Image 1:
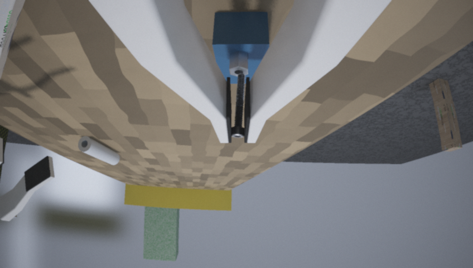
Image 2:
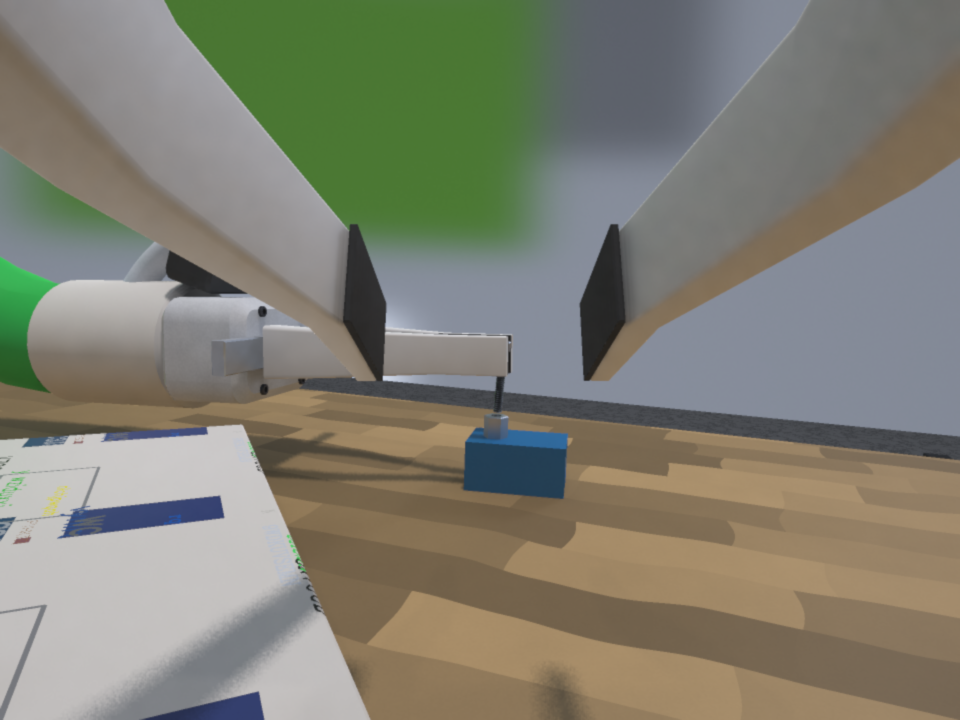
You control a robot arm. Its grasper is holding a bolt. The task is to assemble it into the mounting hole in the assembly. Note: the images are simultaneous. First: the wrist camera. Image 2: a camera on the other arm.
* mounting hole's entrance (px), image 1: (238, 72)
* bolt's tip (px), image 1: (241, 74)
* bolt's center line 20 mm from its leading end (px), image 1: (239, 113)
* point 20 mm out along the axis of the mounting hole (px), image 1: (238, 109)
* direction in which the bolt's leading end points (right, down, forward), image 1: [0.07, -0.97, 0.22]
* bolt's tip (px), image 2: (497, 411)
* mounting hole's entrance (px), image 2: (496, 415)
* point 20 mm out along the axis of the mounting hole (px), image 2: (497, 369)
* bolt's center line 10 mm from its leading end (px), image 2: (499, 389)
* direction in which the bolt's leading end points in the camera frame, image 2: [-0.09, 0.98, 0.18]
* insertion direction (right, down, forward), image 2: [-0.03, 0.99, 0.12]
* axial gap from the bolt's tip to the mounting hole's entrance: 1.4 mm
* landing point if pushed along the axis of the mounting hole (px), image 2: (497, 414)
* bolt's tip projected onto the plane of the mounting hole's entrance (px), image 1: (241, 72)
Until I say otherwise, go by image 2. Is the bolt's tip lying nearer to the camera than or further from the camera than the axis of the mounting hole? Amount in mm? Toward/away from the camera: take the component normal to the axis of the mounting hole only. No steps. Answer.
further, 1.4 mm
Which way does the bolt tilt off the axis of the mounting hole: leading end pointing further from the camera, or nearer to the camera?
further
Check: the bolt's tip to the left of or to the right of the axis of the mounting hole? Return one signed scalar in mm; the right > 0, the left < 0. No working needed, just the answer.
0.4
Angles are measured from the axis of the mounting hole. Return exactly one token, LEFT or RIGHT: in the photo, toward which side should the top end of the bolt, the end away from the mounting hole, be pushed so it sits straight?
LEFT
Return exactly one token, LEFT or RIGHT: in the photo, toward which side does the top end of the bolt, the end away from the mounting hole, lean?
RIGHT
